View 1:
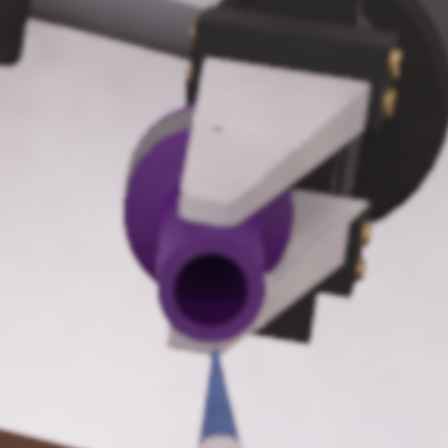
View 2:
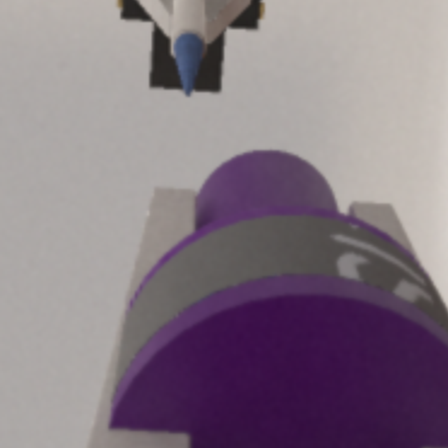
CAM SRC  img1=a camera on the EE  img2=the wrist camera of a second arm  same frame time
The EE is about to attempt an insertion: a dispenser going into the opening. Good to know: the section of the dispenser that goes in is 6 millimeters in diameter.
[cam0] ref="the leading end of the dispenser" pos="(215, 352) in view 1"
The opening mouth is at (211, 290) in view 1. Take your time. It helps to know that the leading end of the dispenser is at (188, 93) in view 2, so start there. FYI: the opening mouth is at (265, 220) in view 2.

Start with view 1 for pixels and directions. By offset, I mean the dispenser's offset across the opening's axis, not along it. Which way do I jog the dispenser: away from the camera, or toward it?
away

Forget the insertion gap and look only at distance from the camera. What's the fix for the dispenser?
Move it away from the camera.

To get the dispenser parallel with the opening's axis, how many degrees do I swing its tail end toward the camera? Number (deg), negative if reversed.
-0.4
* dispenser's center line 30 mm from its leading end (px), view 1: (219, 439)
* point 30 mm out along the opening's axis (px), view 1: (213, 353)
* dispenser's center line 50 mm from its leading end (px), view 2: (188, 34)
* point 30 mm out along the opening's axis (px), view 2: (256, 153)
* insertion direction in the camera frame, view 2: [0.04, 0.36, -0.93]
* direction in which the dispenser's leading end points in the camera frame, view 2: [0.04, 0.36, -0.93]
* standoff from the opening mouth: 59 mm
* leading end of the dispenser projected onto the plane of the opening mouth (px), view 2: (183, 204)
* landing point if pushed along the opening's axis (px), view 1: (210, 227)
